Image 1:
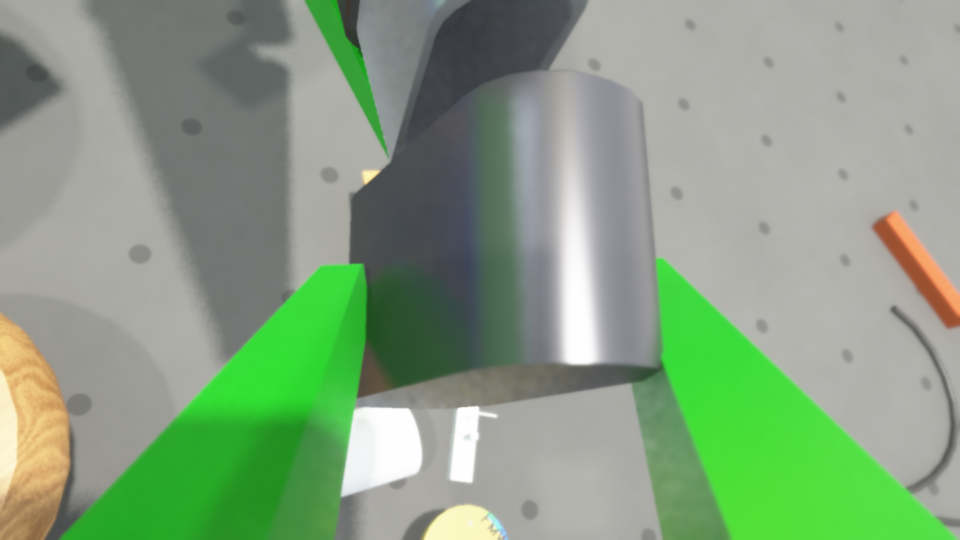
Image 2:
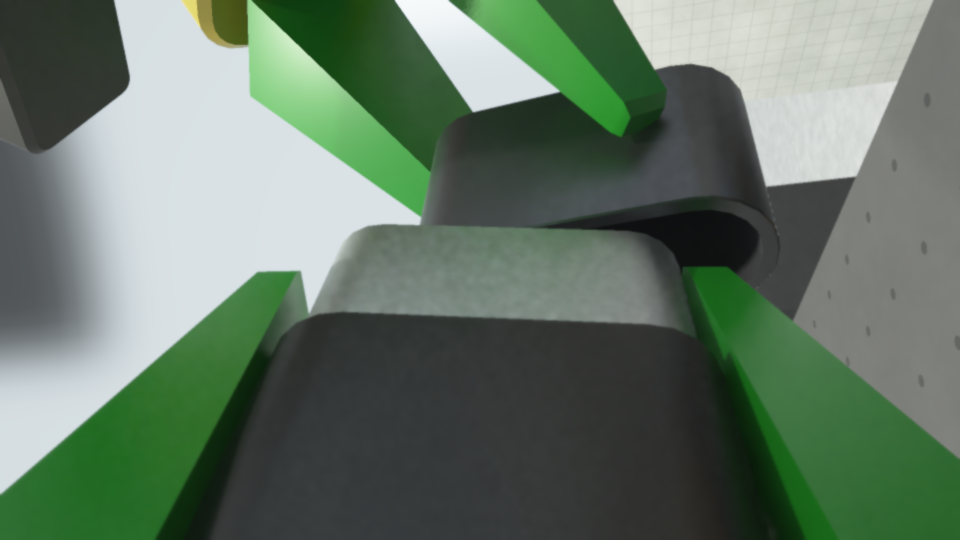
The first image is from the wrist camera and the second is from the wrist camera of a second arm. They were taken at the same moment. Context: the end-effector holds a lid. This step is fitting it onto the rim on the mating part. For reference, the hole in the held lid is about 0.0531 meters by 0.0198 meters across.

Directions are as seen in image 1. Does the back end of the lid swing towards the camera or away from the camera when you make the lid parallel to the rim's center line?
away
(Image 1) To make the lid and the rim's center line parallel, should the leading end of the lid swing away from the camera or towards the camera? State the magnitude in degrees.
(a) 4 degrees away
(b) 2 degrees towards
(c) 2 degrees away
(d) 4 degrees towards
d
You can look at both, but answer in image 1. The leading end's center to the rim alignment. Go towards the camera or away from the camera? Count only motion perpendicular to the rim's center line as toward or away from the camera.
towards
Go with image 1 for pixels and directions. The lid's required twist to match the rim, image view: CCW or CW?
CCW
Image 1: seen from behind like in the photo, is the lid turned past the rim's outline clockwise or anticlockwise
clockwise
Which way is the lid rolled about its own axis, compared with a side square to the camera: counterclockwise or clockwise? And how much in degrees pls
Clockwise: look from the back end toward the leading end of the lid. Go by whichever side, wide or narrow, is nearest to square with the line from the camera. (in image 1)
clockwise, 31 degrees
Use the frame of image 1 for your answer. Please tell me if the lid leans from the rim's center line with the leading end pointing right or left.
right
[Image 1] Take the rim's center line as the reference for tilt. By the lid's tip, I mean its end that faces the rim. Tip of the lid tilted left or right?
Right
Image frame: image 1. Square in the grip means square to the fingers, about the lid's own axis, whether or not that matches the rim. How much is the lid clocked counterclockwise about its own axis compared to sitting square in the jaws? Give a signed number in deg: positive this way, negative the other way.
-32
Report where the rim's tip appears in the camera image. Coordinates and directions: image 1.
(474, 95)
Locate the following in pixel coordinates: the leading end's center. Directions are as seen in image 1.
(478, 166)
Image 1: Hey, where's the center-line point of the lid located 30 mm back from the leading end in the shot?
(481, 369)
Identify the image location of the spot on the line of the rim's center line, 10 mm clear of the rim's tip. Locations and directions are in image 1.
(494, 164)
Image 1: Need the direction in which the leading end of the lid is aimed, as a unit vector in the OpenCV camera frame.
[-0.02, -0.96, 0.27]
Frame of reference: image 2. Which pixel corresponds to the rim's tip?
(504, 280)
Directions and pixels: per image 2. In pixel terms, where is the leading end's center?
(584, 275)
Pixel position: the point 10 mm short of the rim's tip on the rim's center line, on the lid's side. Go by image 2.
(508, 245)
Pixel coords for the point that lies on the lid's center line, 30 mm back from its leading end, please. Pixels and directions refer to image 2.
(583, 153)
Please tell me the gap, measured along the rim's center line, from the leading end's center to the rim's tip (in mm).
5.2 mm
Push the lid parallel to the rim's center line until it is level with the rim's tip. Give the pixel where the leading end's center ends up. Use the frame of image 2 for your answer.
(585, 294)
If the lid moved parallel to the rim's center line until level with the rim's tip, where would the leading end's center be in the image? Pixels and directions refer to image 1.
(469, 135)
